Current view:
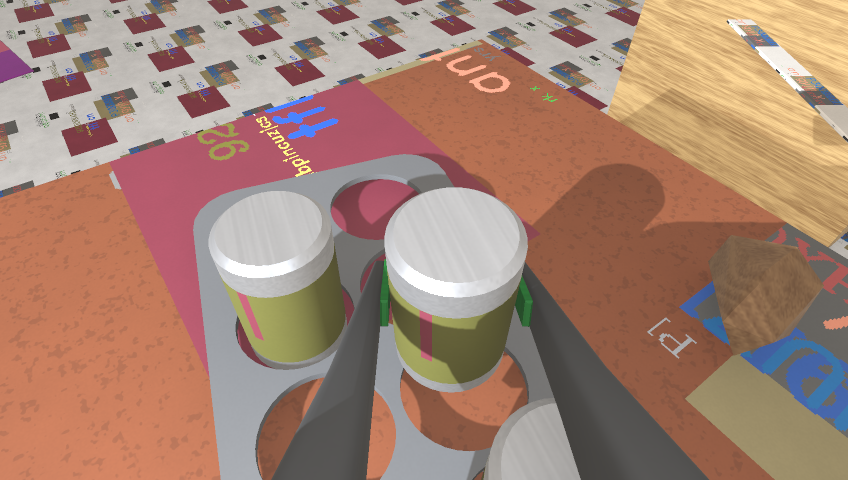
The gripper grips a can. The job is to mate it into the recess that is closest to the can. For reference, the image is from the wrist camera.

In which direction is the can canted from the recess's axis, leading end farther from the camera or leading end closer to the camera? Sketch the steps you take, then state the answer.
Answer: If it were straight, the can would be seen about 31° from end-on
It's seen about 28° from end-on
Its back end leans 31 - 28 = 3° closer to the camera, so its leading end points farther from the camera
Answer: Farther
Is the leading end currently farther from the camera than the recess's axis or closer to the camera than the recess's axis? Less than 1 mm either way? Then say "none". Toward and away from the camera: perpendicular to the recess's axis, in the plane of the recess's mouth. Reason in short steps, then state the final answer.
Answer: Leading end at (449, 343), recess at (464, 385)
Gap along the axis ≈ 7.0 mm
Pushed straight in, it lands at (448, 356)
Its miss has a component of 26.2 px farther from the camera
Scale that way ≈ 3.13 px/mm
Offset = 26.2 / 3.13 = 8.4 mm
Answer: Farther
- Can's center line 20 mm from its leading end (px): (451, 306)
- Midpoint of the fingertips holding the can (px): (449, 270)
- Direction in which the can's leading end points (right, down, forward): [0.01, 0.64, 0.77]
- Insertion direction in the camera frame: [-0.02, 0.68, 0.73]
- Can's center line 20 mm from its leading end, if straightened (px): (454, 302)
